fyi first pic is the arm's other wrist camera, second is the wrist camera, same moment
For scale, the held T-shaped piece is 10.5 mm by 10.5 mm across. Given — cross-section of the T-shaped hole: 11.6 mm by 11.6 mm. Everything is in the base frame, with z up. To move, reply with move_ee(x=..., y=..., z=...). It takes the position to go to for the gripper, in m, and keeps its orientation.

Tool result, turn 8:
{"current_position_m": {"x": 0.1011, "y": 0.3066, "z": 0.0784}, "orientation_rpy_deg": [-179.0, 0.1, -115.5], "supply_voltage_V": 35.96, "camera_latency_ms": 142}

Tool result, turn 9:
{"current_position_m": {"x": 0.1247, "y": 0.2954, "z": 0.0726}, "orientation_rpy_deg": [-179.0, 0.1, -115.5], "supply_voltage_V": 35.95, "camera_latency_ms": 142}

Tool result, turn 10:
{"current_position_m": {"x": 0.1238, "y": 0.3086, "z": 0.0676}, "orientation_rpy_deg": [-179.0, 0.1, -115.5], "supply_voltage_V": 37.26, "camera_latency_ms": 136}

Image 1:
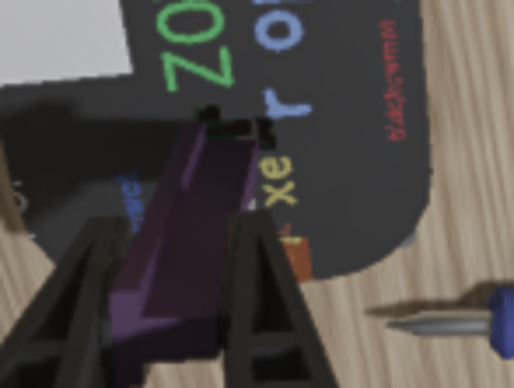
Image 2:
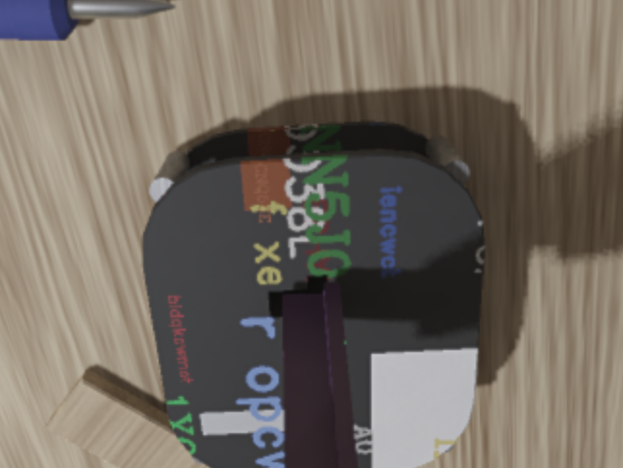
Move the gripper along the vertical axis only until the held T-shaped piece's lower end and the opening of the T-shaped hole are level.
move_ee(x=0.1238, y=0.3086, z=0.0648)
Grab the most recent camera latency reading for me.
136 ms
